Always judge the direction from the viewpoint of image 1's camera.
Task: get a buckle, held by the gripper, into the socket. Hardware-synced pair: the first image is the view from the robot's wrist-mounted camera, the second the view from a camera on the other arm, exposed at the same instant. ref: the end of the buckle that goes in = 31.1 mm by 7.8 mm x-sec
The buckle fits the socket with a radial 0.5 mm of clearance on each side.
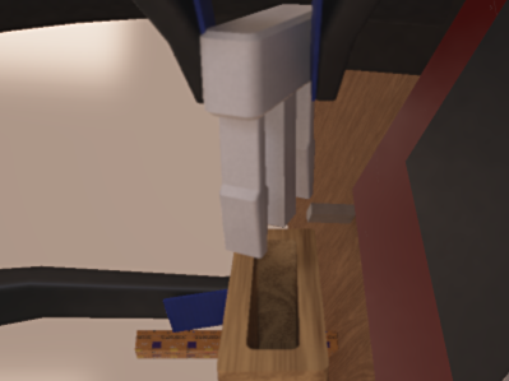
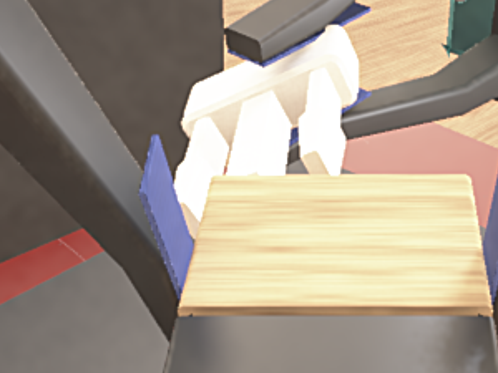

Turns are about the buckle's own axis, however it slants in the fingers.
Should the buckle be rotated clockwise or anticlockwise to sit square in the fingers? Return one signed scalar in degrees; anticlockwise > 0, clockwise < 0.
23.2
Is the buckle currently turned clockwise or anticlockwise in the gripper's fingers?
clockwise
